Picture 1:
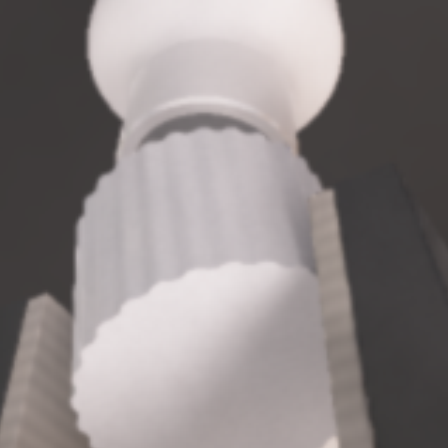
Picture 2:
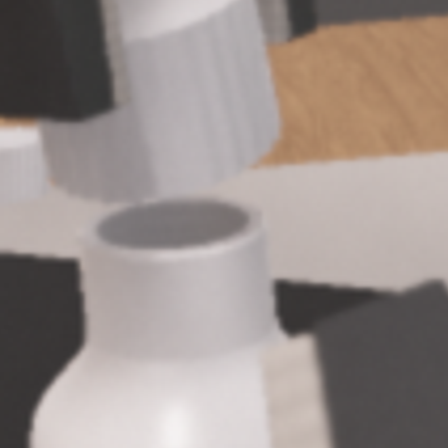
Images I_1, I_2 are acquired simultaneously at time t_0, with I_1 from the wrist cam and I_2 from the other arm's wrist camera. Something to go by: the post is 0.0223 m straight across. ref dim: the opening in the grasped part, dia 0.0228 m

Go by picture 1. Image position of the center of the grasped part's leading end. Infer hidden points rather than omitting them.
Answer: [204, 232]

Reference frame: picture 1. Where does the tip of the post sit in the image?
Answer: [207, 171]

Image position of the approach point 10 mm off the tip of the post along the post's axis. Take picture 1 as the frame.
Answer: [202, 236]

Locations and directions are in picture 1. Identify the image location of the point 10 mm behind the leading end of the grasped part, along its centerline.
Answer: [217, 304]

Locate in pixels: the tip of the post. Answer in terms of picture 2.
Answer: [172, 223]

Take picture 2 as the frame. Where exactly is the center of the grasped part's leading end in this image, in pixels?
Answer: [163, 145]

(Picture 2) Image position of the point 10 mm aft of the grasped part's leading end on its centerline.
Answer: [145, 67]

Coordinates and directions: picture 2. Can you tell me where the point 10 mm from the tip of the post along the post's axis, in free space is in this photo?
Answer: [164, 140]

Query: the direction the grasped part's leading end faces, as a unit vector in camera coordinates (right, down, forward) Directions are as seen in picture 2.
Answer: [0.22, 0.94, 0.25]

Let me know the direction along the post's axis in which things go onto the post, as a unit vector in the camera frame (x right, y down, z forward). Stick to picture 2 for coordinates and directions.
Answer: [0.10, 0.99, 0.09]

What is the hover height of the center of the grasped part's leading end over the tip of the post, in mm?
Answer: 9.5

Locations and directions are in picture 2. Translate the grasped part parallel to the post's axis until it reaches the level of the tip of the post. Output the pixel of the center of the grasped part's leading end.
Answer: [171, 224]

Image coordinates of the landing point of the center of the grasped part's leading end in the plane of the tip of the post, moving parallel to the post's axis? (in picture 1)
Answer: [208, 170]

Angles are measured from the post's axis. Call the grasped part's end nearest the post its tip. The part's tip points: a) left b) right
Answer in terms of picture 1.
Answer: a

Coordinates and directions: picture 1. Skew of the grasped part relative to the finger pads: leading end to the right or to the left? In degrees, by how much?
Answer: 12° left

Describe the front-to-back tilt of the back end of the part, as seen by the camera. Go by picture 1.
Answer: Leaning toward the camera

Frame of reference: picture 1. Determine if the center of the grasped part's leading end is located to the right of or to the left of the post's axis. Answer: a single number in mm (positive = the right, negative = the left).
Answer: +0.1

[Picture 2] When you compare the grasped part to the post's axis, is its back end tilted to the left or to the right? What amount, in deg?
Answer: 7° left

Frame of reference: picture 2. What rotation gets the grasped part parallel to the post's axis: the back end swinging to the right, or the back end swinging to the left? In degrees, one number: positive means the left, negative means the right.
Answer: -7

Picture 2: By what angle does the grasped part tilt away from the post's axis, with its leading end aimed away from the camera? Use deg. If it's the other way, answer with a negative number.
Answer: +10
